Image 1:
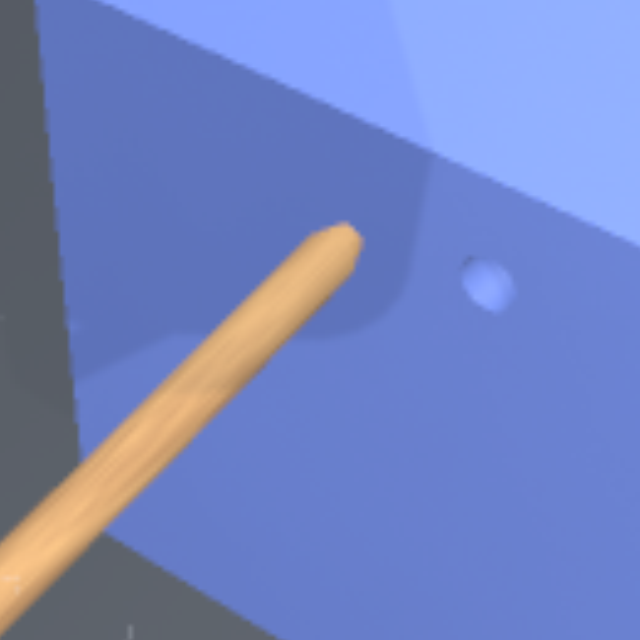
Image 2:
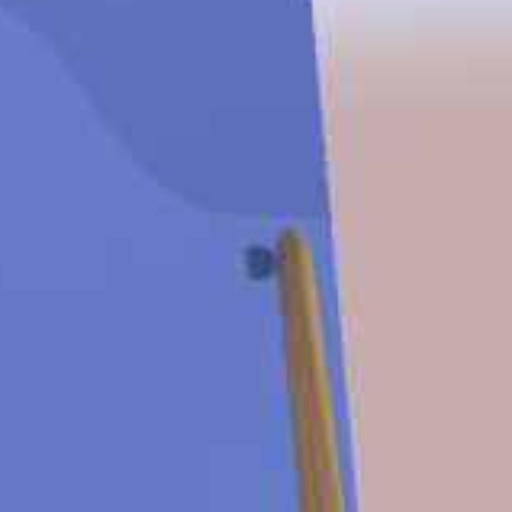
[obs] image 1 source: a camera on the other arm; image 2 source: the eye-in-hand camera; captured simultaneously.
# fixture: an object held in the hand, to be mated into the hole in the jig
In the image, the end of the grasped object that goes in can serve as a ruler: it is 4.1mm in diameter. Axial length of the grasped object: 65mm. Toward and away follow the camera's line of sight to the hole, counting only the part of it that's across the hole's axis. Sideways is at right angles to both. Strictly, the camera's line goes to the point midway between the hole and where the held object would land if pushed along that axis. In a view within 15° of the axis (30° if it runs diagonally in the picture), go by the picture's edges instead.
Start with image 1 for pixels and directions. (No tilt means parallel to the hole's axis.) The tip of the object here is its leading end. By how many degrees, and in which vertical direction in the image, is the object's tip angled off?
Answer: 5° up
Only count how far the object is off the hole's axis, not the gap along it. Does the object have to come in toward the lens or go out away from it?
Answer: in
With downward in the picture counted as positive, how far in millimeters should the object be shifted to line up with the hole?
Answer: +9 mm
